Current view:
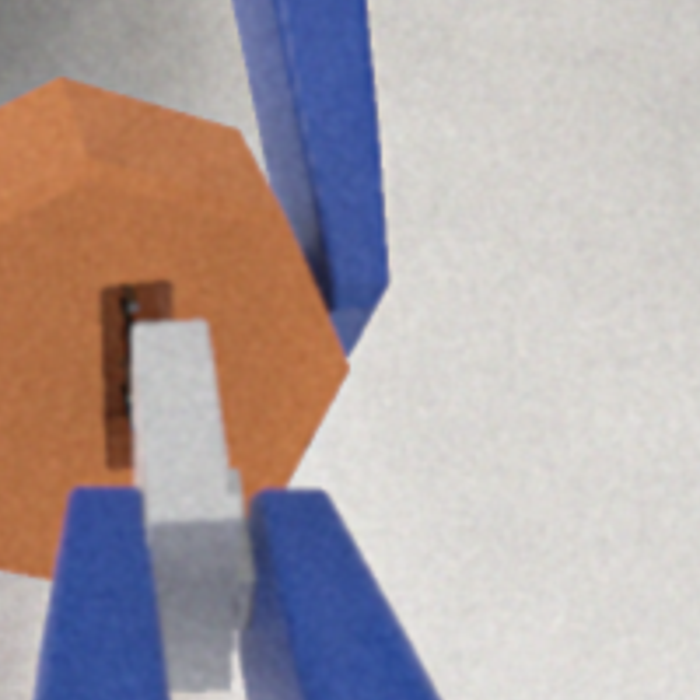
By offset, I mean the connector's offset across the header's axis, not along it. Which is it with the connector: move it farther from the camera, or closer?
Move it farther from the camera, 2.6 mm.
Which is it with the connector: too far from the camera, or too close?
Too close to the camera, 2.6 mm.
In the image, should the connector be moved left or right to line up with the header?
Left
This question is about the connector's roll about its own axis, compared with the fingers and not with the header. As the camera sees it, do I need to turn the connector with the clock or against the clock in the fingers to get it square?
with
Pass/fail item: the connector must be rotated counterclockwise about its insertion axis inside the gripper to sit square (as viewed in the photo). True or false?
False
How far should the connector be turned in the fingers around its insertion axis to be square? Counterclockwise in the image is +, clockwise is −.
-5°
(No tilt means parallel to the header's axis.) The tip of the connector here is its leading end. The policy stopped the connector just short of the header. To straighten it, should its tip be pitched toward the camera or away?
Its tip should be pitched away from the camera.
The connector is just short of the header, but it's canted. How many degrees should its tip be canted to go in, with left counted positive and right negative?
+8°
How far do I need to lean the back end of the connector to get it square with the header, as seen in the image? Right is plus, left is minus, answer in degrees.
8°
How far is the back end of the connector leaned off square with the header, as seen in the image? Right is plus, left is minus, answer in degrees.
-8°
